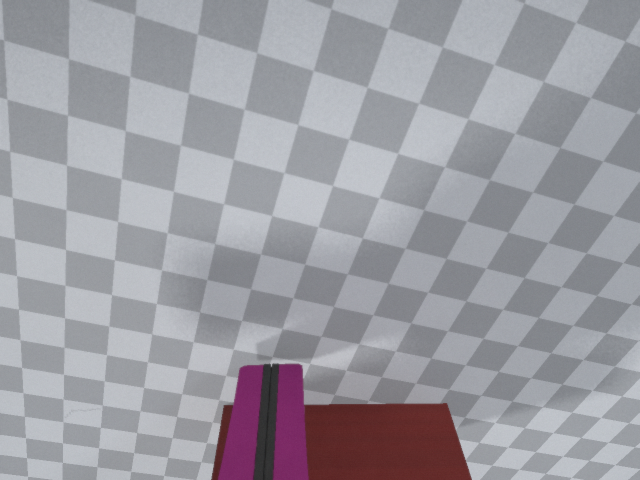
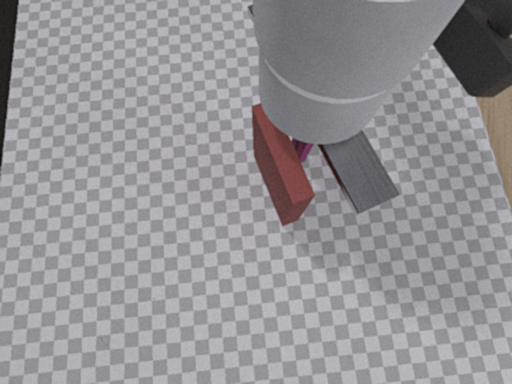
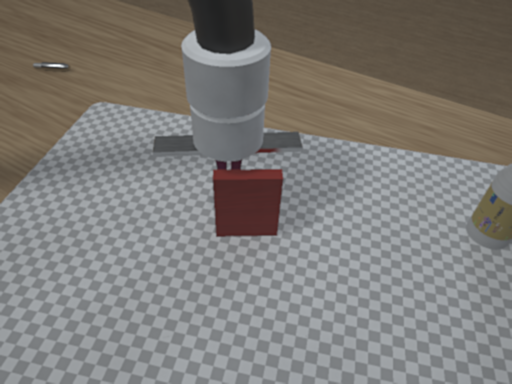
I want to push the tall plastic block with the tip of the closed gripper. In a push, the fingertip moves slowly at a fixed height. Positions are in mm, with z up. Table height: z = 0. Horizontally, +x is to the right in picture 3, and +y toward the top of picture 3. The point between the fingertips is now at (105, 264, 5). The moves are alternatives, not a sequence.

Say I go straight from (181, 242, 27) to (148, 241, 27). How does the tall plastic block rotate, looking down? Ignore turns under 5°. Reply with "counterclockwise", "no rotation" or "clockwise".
no rotation

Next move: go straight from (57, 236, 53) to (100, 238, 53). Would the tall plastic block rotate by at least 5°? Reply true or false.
false

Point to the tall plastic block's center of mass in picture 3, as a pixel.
(247, 204)

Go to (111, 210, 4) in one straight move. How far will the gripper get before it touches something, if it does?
About 15 mm

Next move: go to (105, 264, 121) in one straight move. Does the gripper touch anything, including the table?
No

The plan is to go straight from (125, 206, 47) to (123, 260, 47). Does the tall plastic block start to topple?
Yes
